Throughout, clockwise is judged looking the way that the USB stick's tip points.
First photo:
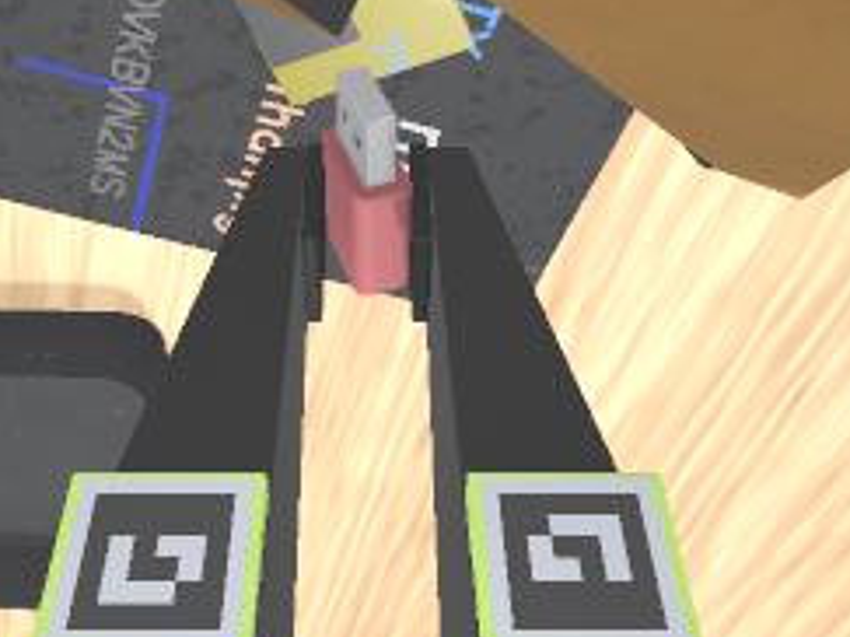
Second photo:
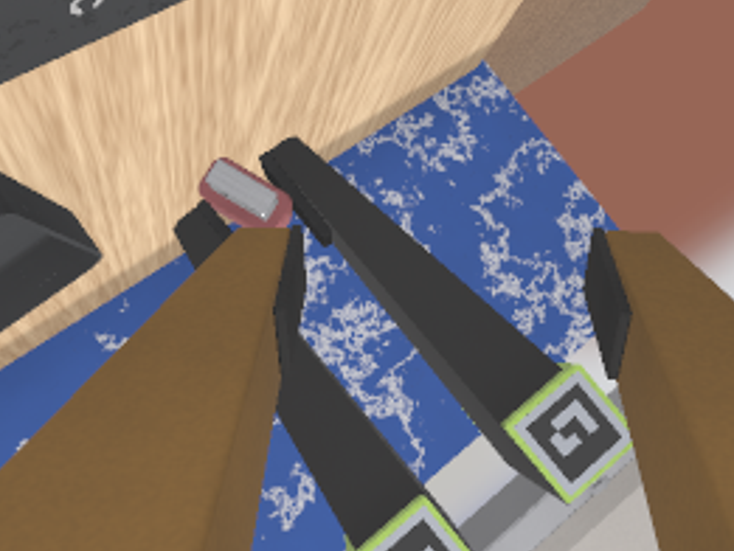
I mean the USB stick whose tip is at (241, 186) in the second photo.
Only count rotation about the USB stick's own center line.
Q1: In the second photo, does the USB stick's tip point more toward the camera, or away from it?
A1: toward
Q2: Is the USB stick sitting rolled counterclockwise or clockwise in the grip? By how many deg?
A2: clockwise, 20°
